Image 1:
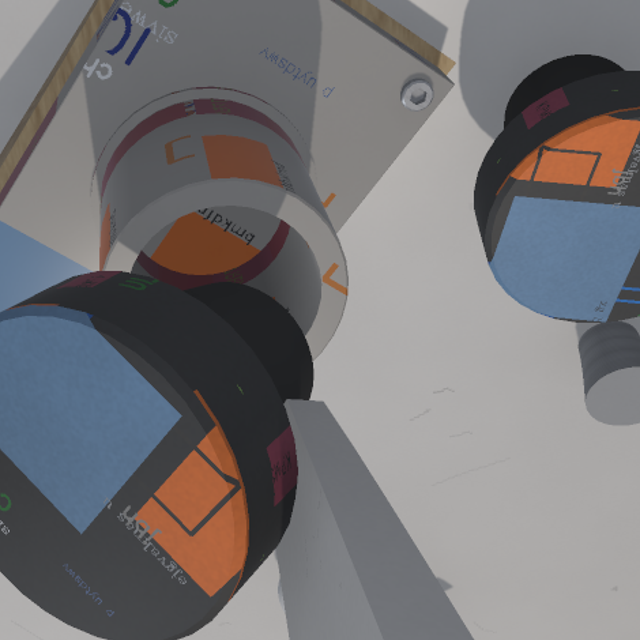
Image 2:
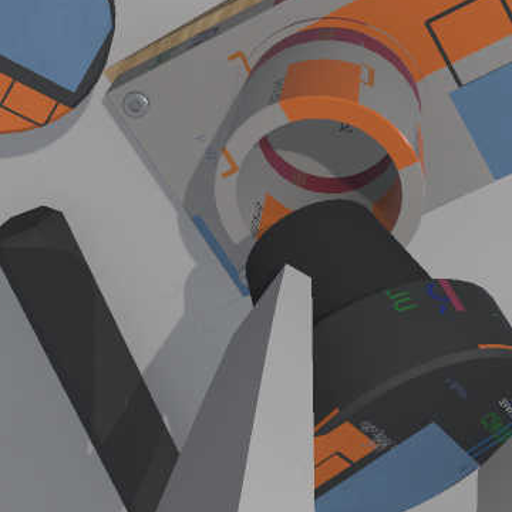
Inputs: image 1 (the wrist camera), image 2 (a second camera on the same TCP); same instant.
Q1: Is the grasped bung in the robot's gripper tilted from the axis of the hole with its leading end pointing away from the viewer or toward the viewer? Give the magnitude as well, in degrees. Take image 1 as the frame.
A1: 15° away

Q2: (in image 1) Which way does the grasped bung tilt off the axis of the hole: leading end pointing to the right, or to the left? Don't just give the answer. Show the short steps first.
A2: Leading end at [236, 361]
30 mm back along its center line: [132, 440]
If it were straight, that would be at [260, 480]
The difference has a component of 117.8 px to the left
At about 7.55 px/mm, that's 117.8 / 7.55 = 15.6 mm
Its tail end leans asin(15.6 / 30) = 31° that way, so its leading end points to the right
Answer: Right

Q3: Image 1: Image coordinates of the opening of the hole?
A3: [223, 296]

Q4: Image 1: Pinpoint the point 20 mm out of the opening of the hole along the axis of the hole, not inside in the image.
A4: [235, 355]

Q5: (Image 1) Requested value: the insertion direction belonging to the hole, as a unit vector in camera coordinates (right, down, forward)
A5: [0.00, -0.52, 0.85]

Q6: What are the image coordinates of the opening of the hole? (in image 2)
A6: [319, 195]

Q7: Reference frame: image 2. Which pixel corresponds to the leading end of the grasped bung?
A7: [311, 249]

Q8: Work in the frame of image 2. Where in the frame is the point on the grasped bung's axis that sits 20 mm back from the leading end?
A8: [355, 333]

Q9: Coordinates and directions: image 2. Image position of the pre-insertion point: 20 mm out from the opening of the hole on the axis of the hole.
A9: [312, 243]

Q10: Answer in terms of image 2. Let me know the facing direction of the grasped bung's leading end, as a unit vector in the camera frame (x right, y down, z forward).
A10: [-0.43, -0.66, 0.62]

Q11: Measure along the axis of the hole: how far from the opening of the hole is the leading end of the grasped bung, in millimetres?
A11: 21.8 mm

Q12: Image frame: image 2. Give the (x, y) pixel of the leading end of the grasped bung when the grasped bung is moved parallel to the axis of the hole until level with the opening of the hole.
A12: [319, 195]

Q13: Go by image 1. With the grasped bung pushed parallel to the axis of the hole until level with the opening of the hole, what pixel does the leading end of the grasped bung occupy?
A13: [222, 296]
